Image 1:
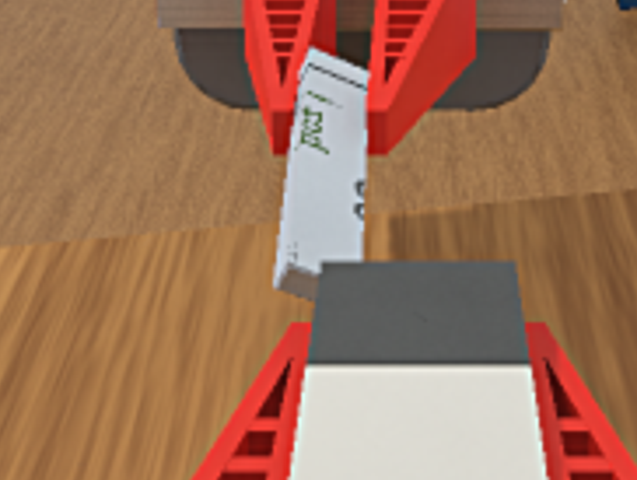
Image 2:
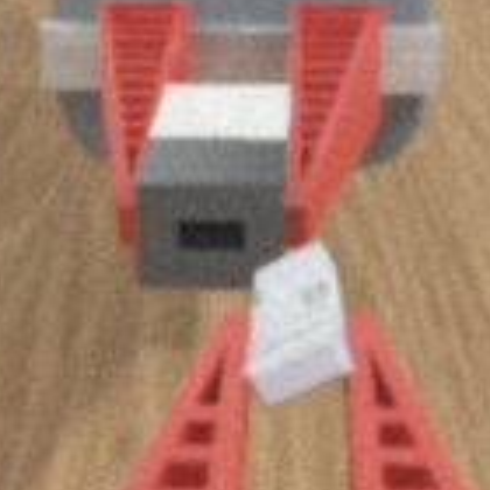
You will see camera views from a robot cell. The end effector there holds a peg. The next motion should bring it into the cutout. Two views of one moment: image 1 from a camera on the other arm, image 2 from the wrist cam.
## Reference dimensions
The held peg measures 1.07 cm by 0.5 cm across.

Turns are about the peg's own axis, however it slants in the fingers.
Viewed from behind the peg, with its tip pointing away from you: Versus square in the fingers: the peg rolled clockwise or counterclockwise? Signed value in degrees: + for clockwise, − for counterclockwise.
-26
